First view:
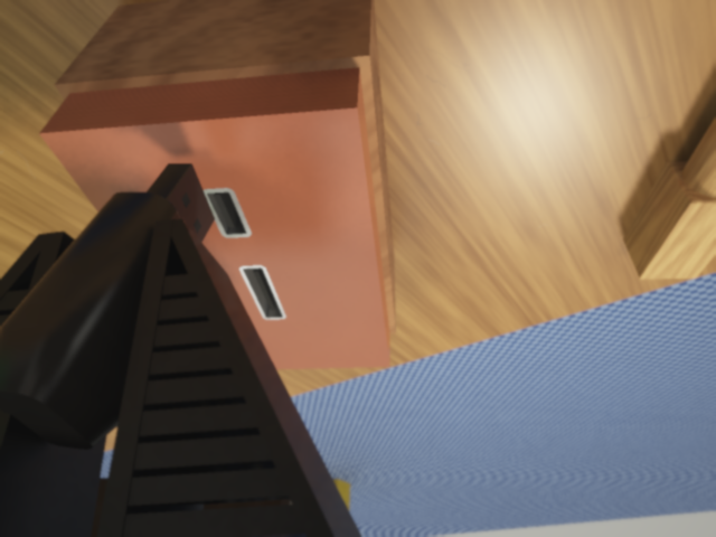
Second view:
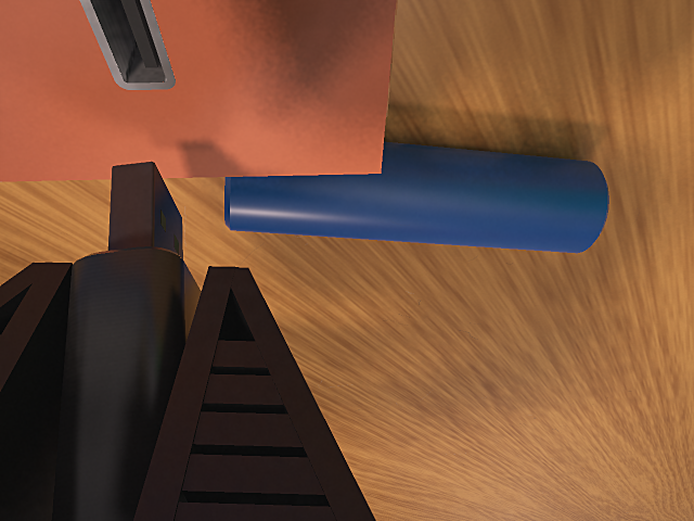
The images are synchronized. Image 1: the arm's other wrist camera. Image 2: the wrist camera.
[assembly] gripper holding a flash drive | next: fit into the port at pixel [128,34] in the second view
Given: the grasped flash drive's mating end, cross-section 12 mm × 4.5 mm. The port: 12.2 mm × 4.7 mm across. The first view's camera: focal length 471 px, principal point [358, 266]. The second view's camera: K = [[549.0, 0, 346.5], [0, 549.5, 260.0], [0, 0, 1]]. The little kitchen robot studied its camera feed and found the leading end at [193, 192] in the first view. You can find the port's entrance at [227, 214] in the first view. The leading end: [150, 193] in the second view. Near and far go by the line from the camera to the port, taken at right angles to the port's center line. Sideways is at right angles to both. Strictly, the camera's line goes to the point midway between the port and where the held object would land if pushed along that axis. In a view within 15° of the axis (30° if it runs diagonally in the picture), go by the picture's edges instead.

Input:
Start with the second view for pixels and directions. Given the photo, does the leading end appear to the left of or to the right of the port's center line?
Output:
Right

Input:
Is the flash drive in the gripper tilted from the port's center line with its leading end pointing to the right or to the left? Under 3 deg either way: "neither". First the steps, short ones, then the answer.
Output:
Leading end at [150, 193]
30 mm back along its center line: [147, 464]
If it were straight, that would be at [96, 462]
The difference has a component of 52.4 px to the right
At about 11.81 px/mm, that's 52.4 / 11.81 = 4.4 mm
Its rear end leans asin(4.4 / 30) = 8° that way, so its leading end points to the left
Answer: Left

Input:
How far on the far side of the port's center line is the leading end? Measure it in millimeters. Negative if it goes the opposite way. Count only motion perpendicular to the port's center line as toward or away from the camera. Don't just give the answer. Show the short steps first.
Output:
The second view: leading end at [150, 193], port at [128, 34]
The first view: leading end at [193, 192], port at [227, 214]
Let g be the gap along the axis, d the offset away from the second view's camera, and s the offset to the right in the second view
s ≈ 5.8 mm
In the second view it looks 15.7 mm out along the axis: 0.63 g + 0.77 d - 0.05 s = 15.7
In the first view it looks -2.0 mm out along the axis: 0.74 g - 0.67 d + 0.04 s = -2.0
Solving: g = 9.1 mm, d = 13.3 mm
Answer: 13.3

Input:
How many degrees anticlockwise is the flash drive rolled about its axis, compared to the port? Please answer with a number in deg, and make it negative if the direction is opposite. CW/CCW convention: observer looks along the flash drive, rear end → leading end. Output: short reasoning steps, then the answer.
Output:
Across its leading end, its midline runs from [130, 195] to [169, 190]
Matched to the port, that would run from [130, 195] to [169, 191]
So it's rolled about 0°
Answer: 0

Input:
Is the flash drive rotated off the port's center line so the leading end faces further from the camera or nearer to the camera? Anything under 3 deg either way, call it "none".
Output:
none

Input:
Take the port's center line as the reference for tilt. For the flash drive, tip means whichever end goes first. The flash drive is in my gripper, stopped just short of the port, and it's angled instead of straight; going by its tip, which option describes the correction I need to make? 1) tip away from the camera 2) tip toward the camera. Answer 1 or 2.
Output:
1
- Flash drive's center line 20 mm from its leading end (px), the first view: [137, 276]
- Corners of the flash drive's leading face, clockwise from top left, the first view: [167, 162], [192, 162], [216, 219], [193, 218]
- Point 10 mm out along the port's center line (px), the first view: [217, 250]
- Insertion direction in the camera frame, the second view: [-0.03, -0.85, 0.53]
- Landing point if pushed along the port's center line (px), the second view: [161, 136]
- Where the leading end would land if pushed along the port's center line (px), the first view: [205, 158]
